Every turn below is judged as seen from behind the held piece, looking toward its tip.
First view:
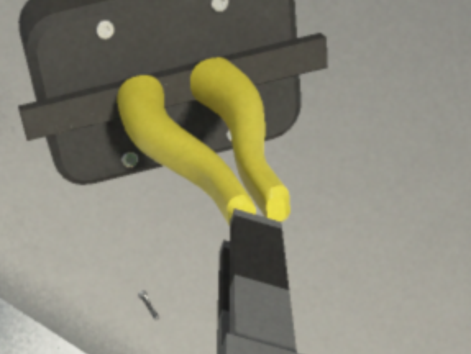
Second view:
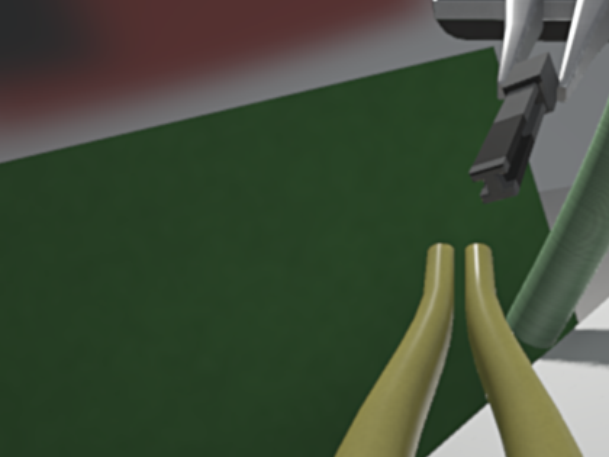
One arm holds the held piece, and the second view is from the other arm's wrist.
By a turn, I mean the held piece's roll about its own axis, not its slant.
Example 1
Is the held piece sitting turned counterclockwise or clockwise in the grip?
clockwise
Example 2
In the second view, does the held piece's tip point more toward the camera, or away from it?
toward
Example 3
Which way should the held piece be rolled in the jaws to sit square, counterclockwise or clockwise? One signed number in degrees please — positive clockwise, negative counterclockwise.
-23
